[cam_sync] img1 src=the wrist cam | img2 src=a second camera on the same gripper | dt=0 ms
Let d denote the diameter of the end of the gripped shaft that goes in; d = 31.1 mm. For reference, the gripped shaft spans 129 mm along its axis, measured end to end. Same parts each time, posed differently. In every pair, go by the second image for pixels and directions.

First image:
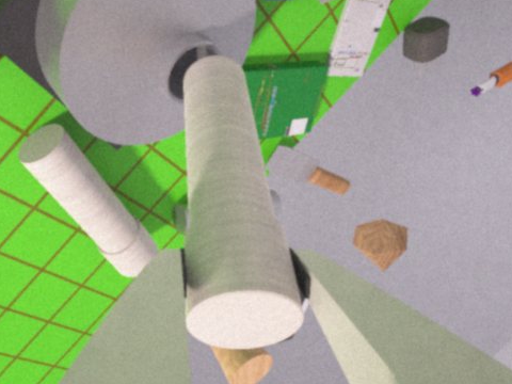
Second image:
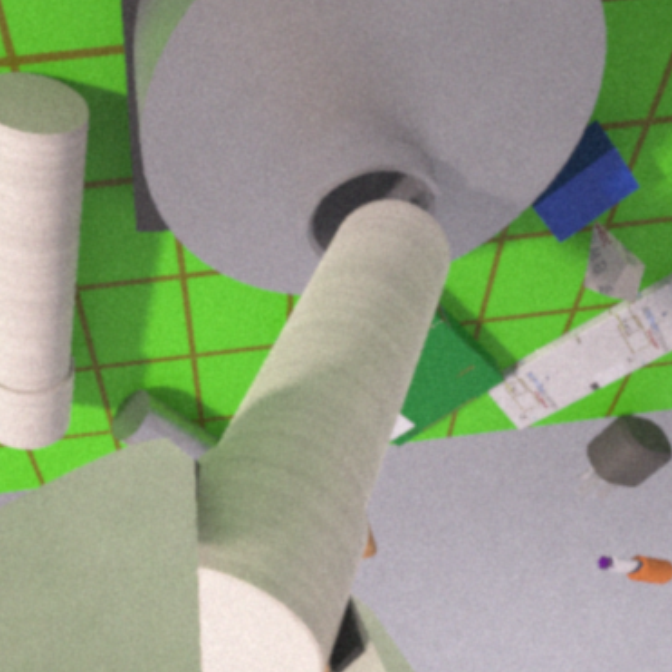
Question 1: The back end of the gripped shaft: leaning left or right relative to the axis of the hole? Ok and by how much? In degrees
18.5° left
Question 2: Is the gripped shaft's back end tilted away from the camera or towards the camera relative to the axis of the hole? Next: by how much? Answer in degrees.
26.2° towards
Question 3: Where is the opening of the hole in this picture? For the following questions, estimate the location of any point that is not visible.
(370, 222)
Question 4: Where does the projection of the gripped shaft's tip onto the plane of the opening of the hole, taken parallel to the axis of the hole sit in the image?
(381, 221)

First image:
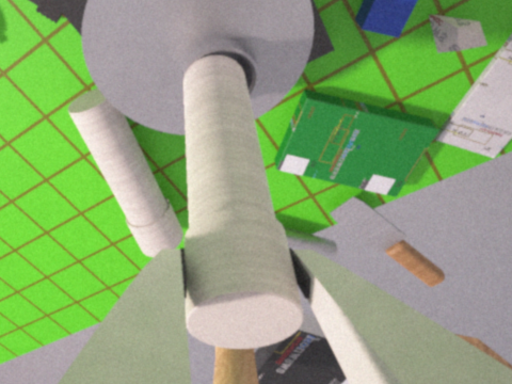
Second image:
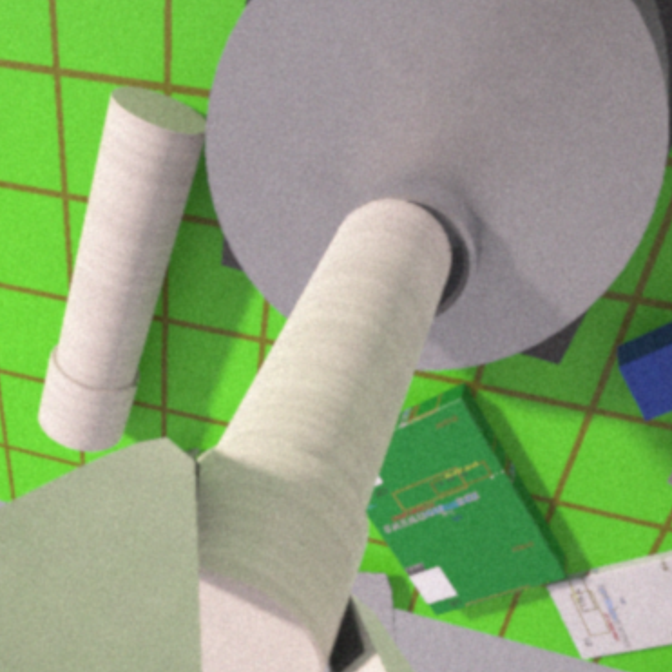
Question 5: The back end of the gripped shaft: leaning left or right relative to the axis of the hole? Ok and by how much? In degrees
0.0°
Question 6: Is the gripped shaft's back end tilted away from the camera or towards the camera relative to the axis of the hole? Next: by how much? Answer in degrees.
0.0°
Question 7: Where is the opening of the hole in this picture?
(402, 265)
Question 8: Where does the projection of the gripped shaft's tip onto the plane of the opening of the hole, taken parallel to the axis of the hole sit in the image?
(390, 257)

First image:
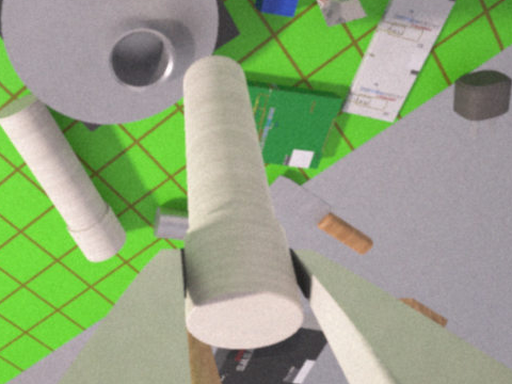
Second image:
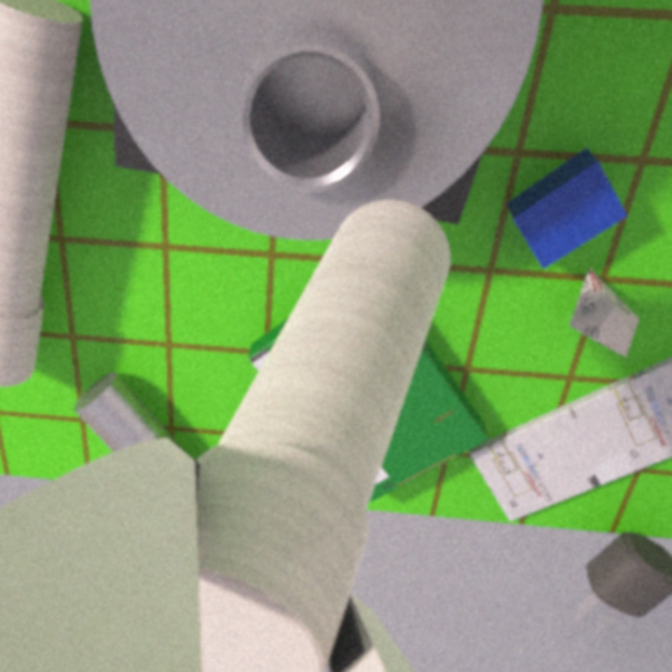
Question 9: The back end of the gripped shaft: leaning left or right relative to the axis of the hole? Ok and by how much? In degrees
11.7° left
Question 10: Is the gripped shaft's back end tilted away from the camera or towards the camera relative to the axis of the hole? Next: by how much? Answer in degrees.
1.7° towards
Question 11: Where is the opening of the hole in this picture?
(307, 123)
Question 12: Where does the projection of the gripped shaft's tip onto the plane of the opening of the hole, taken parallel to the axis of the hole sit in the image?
(391, 207)

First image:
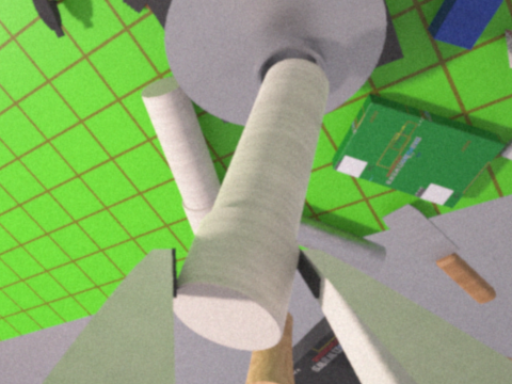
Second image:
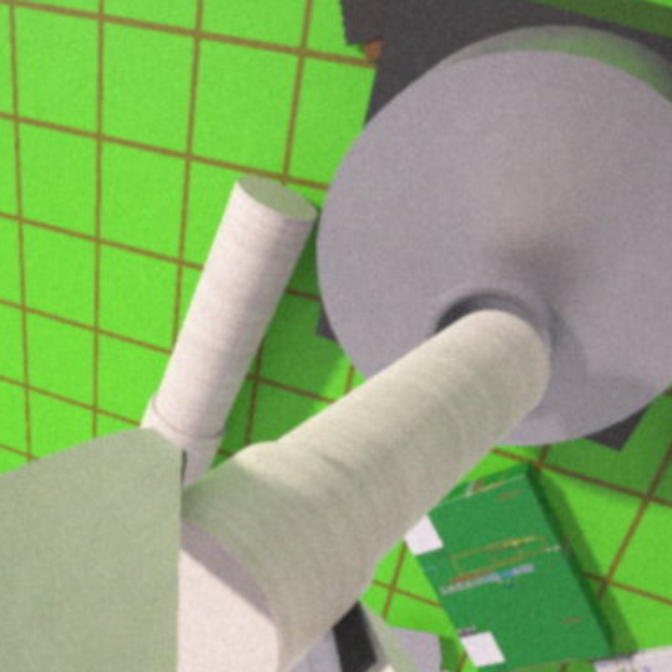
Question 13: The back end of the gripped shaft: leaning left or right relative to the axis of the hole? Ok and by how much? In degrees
11.5° left
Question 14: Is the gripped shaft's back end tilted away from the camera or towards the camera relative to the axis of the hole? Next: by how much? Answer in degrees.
5.3° towards
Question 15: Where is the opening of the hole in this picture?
(483, 349)
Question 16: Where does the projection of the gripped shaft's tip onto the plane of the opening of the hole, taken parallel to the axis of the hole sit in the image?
(508, 333)
